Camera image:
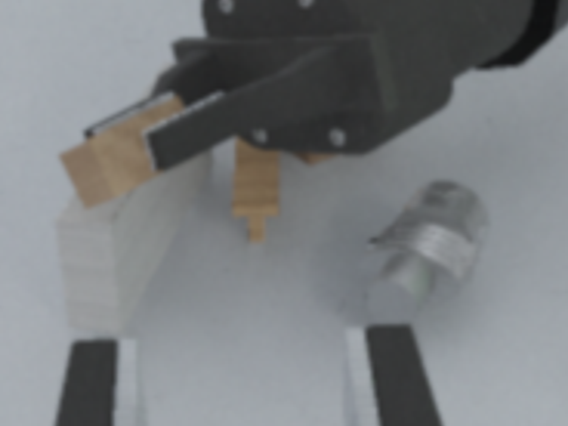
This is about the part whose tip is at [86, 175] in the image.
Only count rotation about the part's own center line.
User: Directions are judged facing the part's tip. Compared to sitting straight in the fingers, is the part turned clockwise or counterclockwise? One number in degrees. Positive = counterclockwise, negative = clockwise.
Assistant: 17

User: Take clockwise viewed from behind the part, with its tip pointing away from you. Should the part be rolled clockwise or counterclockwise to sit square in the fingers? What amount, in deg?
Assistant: counterclockwise, 17°

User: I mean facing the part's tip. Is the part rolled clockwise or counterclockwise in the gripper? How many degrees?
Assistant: counterclockwise, 17°
